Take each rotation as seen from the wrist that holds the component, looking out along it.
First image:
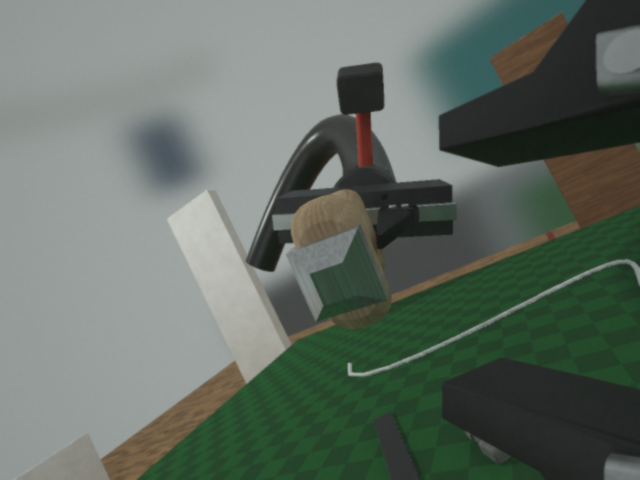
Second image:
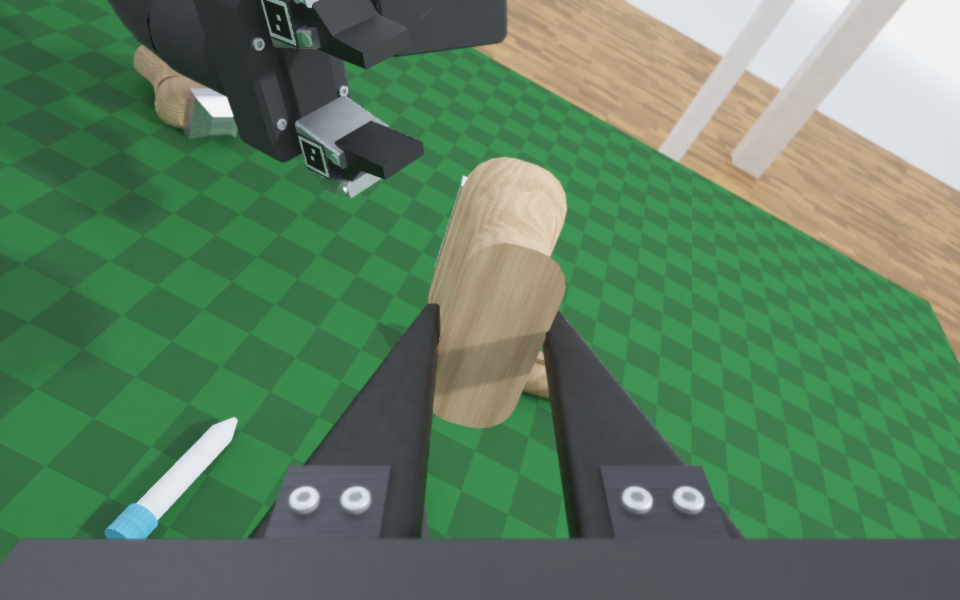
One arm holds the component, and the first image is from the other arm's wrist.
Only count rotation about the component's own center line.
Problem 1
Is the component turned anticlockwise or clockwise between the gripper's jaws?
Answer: Clockwise

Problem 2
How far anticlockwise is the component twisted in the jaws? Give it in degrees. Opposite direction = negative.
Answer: -18
